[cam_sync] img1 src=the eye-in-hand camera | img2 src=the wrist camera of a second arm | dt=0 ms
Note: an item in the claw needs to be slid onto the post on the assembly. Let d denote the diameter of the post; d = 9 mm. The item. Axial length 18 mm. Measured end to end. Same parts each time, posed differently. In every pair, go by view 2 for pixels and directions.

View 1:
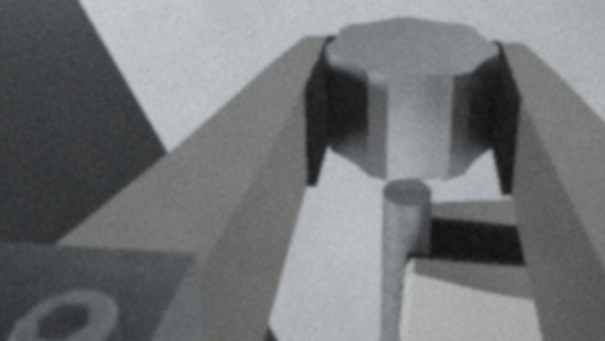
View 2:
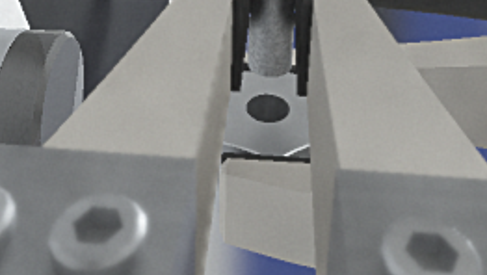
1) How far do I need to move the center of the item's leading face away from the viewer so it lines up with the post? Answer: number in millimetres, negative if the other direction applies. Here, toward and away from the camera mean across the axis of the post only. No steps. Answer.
0.0
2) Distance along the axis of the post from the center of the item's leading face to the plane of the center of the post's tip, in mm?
10.8 mm

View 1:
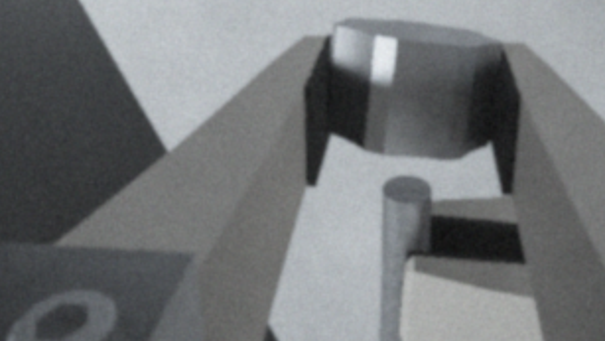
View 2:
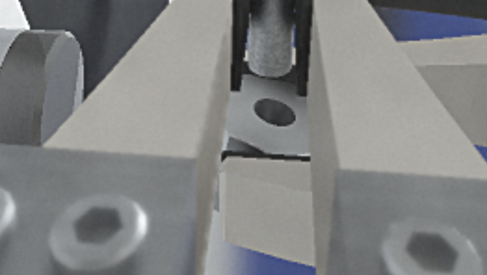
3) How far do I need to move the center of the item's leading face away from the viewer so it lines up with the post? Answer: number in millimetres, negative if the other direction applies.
-0.7
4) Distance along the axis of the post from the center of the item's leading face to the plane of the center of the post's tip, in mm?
12.2 mm

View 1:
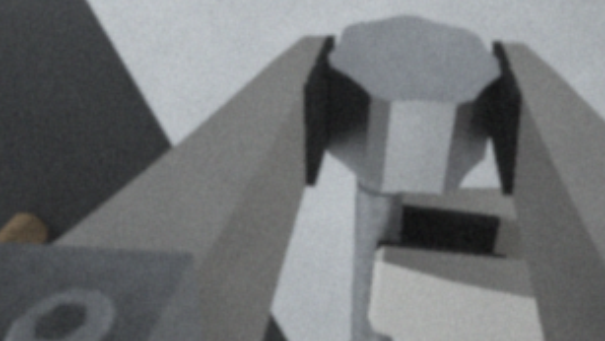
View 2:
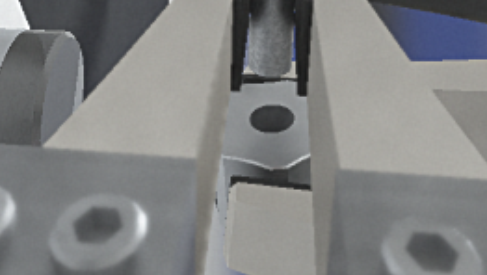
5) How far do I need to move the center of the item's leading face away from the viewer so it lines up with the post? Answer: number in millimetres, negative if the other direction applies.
4.1
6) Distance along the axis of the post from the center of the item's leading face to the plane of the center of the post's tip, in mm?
10.0 mm

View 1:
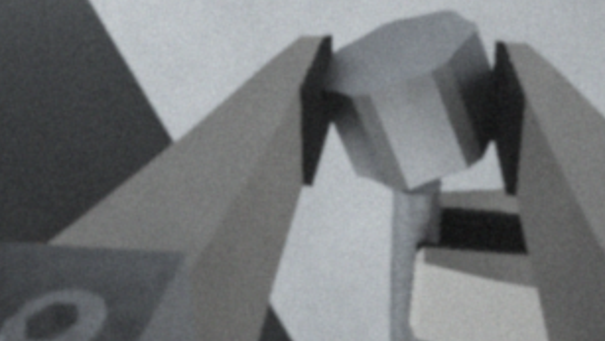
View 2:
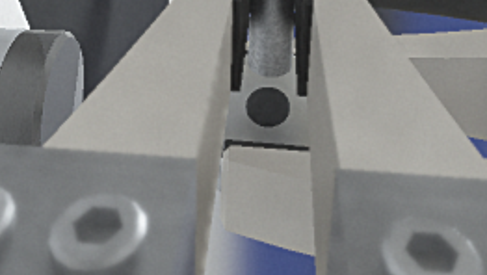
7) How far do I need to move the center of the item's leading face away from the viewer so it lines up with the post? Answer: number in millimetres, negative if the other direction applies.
1.7
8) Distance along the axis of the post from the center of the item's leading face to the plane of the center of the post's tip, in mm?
9.1 mm

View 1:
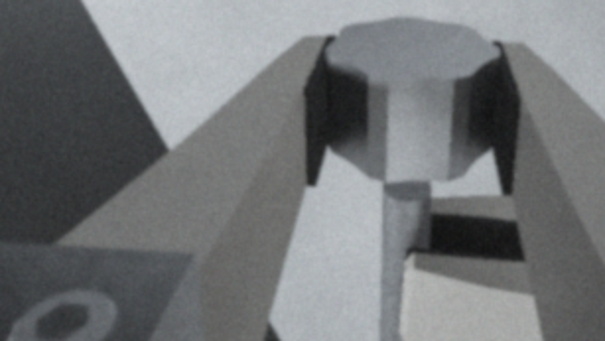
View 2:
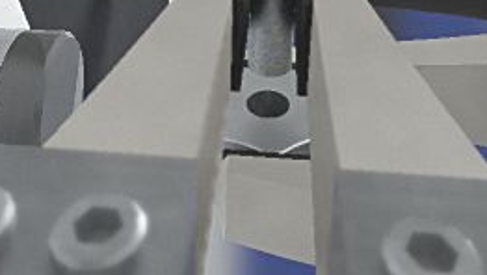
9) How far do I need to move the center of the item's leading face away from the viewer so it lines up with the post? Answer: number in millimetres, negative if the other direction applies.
0.0
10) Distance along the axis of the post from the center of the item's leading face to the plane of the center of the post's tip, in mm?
9.8 mm

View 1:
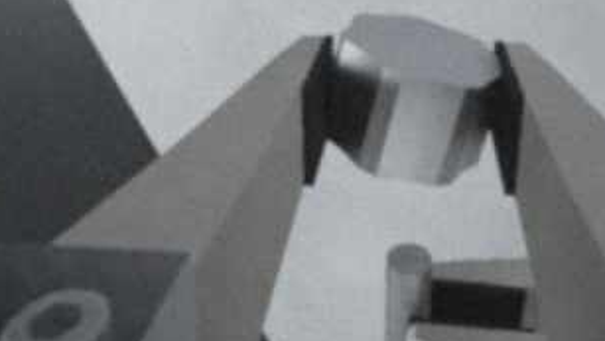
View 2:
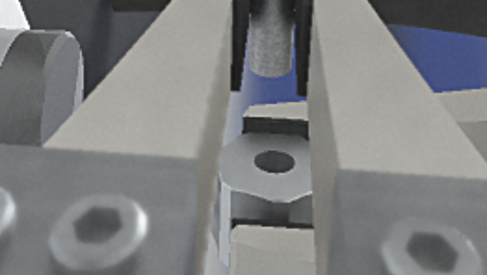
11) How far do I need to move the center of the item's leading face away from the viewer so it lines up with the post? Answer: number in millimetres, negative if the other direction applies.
-2.6
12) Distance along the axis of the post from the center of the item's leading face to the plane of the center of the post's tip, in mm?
27.2 mm
